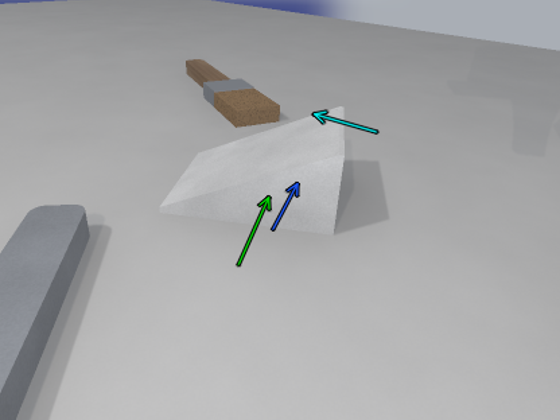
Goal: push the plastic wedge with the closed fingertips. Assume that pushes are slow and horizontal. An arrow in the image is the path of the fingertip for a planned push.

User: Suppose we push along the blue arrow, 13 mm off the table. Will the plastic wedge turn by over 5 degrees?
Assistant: Yes
